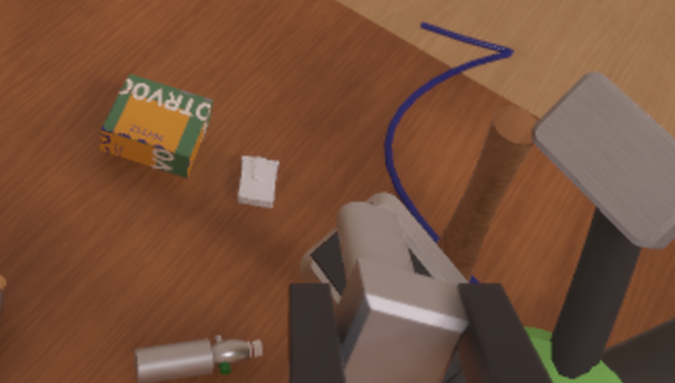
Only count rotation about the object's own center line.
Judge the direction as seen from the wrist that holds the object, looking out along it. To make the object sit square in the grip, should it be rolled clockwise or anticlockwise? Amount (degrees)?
17.7° anticlockwise
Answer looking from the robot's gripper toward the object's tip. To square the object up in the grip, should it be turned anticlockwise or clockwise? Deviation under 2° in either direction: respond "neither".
Anticlockwise
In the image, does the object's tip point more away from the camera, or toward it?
Away
